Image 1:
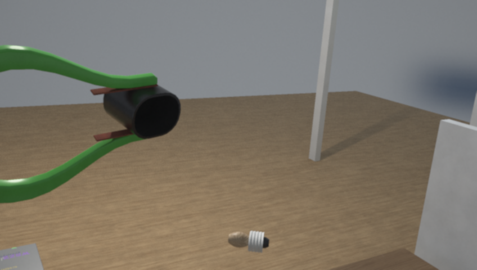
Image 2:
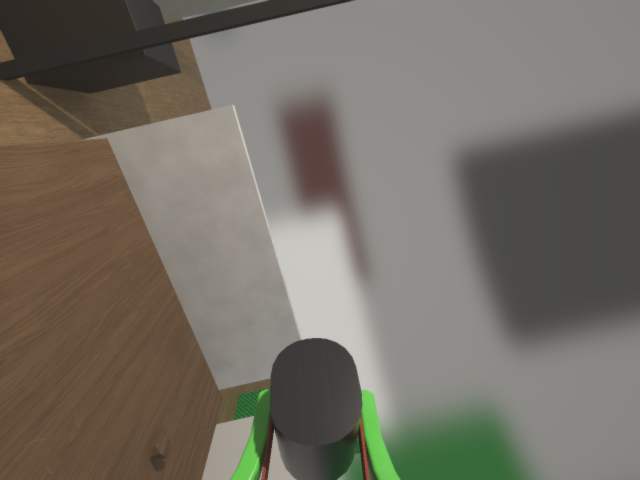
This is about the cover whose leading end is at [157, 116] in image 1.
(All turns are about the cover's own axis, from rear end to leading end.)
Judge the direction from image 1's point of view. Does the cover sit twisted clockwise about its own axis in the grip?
yes
